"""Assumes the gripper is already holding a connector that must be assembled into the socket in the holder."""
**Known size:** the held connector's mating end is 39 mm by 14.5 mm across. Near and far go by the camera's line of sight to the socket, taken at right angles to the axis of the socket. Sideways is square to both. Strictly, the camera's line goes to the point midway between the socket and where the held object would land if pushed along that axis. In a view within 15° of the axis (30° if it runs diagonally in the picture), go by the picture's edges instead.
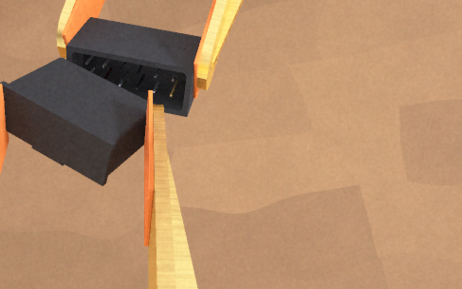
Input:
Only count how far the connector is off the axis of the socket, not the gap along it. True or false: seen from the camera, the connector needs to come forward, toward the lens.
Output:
True
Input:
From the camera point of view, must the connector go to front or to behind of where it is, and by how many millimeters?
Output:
To front, 5 mm
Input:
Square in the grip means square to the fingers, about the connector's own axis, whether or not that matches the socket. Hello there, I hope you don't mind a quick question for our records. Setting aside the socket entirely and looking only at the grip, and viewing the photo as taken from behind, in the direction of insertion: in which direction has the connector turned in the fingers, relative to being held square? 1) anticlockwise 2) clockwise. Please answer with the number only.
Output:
2
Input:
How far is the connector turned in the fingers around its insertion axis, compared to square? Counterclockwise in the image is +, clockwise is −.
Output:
-11.1°
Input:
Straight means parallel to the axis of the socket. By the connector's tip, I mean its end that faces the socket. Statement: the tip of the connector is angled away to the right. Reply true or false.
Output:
true
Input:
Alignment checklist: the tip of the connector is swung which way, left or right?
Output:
right
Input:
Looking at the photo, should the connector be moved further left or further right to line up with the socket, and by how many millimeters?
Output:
Further right, 4 mm
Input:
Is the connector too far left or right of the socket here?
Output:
left
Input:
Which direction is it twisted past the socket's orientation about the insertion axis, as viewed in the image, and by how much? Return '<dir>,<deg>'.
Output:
clockwise,7.8
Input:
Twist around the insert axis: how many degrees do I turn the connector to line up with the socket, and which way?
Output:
7.8°, counterclockwise
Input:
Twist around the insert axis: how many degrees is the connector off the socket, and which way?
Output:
7.8°, clockwise
